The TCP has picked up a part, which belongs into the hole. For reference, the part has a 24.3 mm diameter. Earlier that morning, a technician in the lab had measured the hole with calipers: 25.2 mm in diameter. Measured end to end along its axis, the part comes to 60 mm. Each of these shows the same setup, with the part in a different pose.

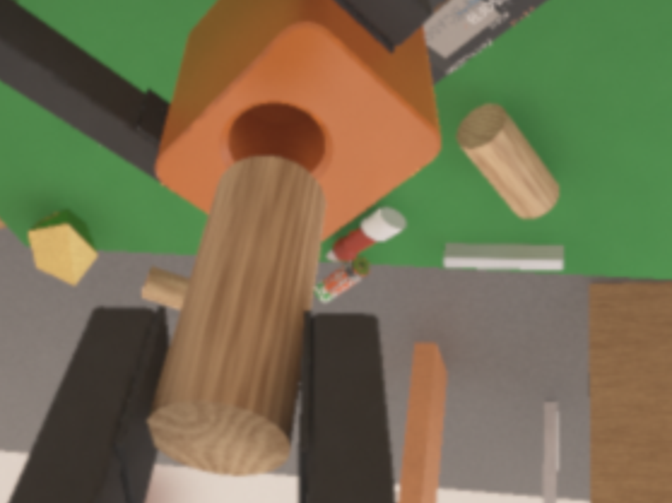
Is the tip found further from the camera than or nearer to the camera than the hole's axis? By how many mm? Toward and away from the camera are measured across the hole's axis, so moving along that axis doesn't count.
8 mm nearer

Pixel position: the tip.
(270, 200)

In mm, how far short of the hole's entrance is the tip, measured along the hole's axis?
29 mm

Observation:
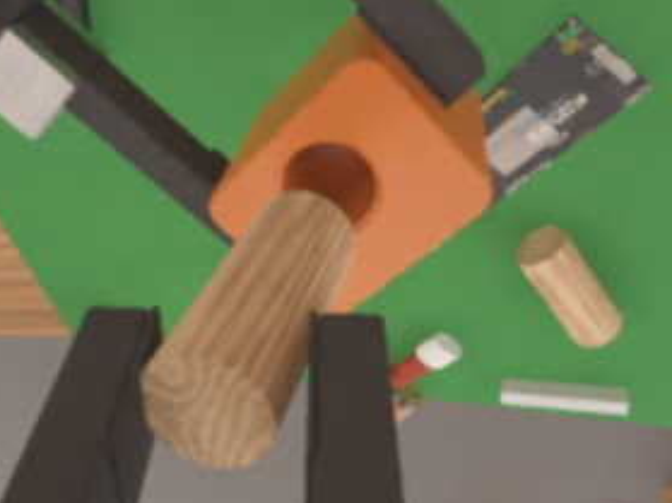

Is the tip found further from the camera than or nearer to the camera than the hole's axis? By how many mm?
0 mm

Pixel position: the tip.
(303, 240)

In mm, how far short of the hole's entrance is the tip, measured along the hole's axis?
28 mm

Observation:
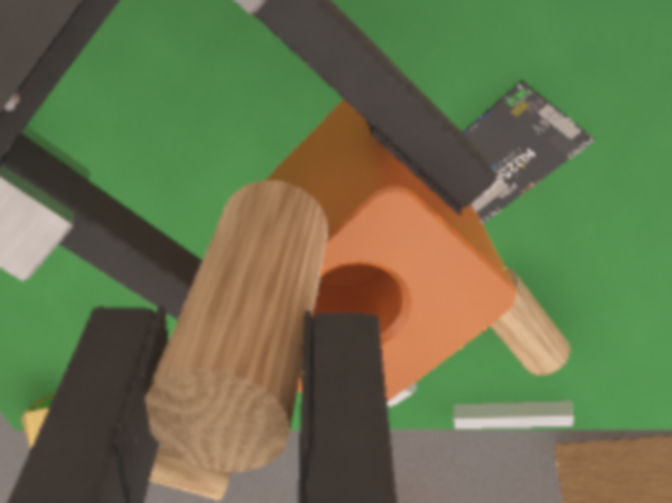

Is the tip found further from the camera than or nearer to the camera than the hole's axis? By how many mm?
29 mm nearer

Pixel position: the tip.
(274, 228)

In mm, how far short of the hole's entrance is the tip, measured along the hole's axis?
5 mm
